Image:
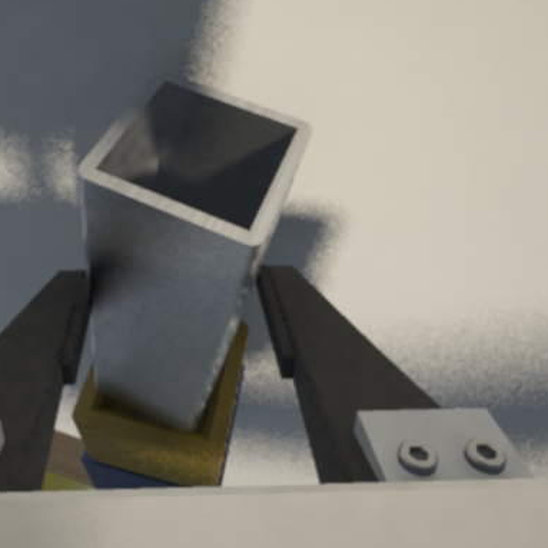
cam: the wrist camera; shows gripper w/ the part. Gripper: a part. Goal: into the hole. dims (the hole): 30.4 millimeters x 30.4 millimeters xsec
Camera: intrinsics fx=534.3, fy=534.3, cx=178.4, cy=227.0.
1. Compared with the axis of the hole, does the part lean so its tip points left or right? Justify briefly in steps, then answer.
Tip at (164, 364)
50 mm back along its center line: (181, 268)
If it were straight, that would be at (157, 262)
The difference has a component of 23.3 px right
At about 4.69 px/mm, that's 23.3 / 4.69 = 5.0 mm
Its tail end leans asin(5.0 / 50) = 6° that way, so its tip points left
So: Left

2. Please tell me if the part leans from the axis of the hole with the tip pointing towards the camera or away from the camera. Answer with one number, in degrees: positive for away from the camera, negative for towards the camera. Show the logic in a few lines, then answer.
If it were straight, the part would be seen about 25° from end-on
It's seen about 24° from end-on
Its tail end leans 25 - 24 = 1° towards the camera, so its tip points away from the camera
So: 1

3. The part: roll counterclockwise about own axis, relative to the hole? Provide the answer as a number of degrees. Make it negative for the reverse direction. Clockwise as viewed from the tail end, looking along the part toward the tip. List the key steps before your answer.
Across its tip, its midline runs from (118, 343) to (212, 387)
Matched to the hole, that would run from (114, 350) to (215, 379)
So it's rolled about 9° clockwise
So: -9

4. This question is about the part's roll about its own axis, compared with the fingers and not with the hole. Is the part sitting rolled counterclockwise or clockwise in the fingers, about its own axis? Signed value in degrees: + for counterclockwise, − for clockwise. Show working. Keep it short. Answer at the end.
Across its tip, its midline runs from (118, 343) to (212, 387)
Square in the fingers, that would run from (111, 363) to (216, 365)
So it's rolled about 26° clockwise
So: -26

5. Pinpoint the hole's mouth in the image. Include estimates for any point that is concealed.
(165, 369)

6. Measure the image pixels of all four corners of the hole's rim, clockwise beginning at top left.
(131, 313), (226, 335), (204, 433), (97, 405)

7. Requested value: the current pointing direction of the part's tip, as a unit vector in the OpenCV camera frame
[-0.09, 0.61, 0.78]

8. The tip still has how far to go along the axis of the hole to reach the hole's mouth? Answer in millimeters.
3.1 mm

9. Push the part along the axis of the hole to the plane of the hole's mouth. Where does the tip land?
(164, 369)

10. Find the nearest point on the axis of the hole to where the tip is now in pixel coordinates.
(164, 364)
